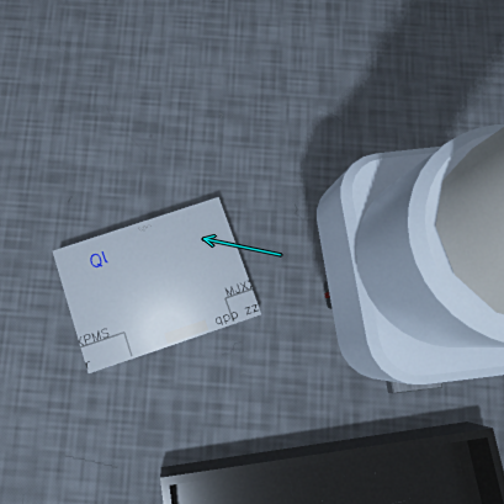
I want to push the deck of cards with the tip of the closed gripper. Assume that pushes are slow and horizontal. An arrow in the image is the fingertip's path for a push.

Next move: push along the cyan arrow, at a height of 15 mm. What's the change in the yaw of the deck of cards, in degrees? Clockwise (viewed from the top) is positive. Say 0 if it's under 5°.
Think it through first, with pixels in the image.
The push goes from [280, 254] to [204, 238].
In the image, it goes mostly left.
The center of mass is at [156, 284].
The push's line passes above the center of mass.
Pushing left, above the center of mass, turns it counterclockwise.
Answer: -11
